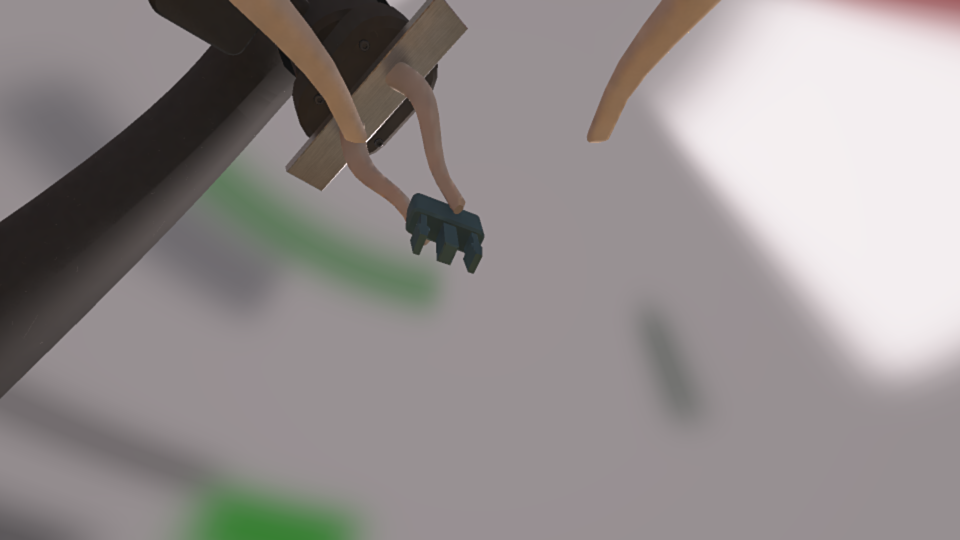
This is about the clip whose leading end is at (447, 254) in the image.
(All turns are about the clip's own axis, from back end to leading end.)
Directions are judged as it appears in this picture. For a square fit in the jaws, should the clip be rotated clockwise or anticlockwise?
Clockwise
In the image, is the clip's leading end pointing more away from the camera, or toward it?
Toward
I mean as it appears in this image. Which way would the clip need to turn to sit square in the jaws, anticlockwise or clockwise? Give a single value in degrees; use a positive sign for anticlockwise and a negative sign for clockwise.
-21.9
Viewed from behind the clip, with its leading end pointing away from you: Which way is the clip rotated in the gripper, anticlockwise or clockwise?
Clockwise
